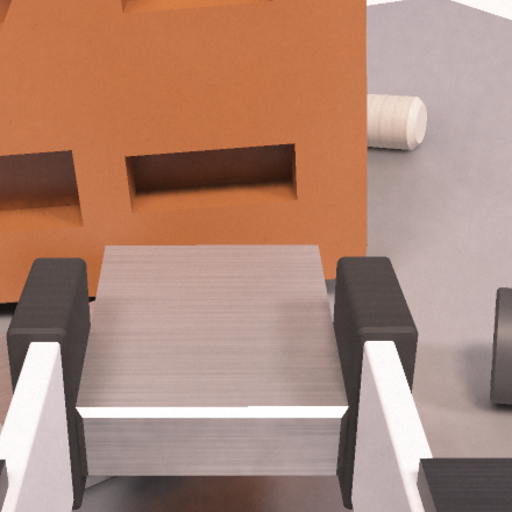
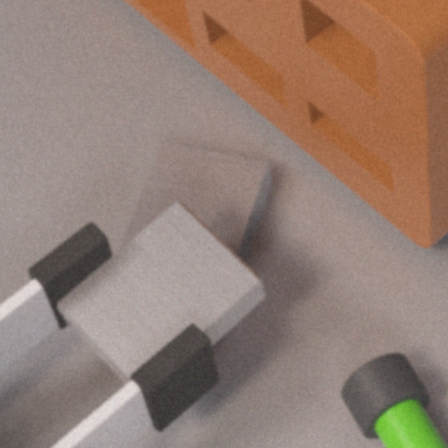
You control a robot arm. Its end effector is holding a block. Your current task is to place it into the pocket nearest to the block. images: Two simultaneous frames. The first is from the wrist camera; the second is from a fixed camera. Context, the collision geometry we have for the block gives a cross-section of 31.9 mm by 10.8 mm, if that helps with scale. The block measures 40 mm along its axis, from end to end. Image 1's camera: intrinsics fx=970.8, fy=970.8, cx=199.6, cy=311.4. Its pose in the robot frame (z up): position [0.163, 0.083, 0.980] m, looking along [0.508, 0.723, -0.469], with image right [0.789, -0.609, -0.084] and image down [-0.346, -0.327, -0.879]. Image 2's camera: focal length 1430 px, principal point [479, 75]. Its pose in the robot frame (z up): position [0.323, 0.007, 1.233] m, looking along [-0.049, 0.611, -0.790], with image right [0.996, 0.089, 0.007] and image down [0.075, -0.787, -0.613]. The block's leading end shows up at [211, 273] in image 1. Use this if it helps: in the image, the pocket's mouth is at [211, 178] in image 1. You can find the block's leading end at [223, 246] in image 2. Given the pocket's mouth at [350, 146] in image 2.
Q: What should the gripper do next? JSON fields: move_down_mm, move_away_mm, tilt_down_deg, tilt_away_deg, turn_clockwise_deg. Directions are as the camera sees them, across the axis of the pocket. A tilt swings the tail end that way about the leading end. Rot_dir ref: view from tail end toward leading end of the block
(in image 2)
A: {"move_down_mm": 0.6, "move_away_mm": 1.1, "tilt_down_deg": -2, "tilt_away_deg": -5, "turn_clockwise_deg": -4}
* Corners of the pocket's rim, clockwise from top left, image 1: [124, 156], [294, 143], [297, 200], [131, 213]
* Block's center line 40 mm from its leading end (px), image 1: [211, 445]
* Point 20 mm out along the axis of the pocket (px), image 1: [212, 218]
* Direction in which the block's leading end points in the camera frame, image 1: [0.01, -0.55, 0.84]
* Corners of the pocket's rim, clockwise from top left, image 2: [307, 99], [391, 168], [393, 192], [311, 125]
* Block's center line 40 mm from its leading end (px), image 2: [101, 354]
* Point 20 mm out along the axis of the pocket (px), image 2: [295, 190]
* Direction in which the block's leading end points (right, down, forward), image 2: [0.69, -0.62, 0.37]
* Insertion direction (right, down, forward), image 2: [0.69, -0.57, 0.45]
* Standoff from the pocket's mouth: 45 mm
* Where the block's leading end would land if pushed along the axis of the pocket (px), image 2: [350, 143]
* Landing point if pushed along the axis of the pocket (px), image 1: [211, 172]

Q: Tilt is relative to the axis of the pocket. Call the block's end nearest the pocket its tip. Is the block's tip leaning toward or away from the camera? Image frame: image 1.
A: It's leaning toward the camera.
